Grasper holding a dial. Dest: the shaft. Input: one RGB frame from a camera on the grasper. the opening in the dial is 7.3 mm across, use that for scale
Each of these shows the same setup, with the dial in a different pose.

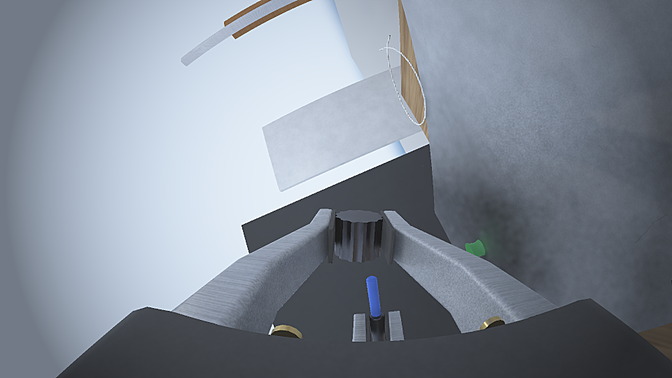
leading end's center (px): (357, 252)
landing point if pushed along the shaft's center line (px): (361, 281)

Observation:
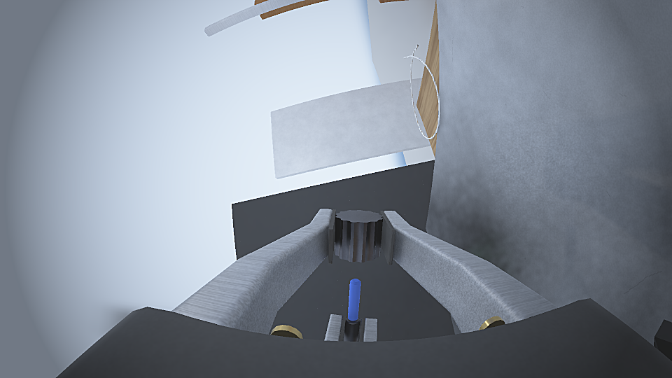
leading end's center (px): (357, 252)
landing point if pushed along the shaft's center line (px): (355, 280)

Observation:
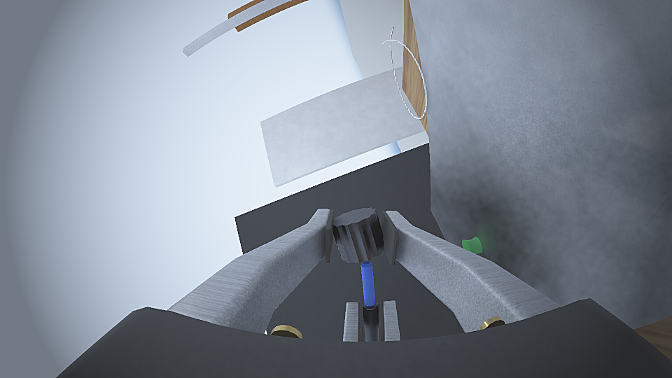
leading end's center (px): (363, 251)
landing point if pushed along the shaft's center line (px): (364, 261)

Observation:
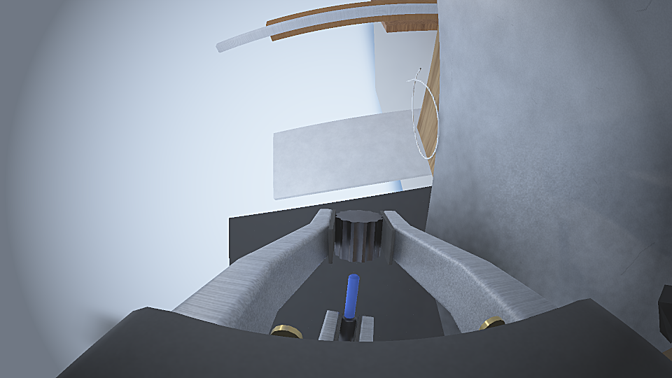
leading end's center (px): (357, 252)
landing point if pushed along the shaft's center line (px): (354, 277)
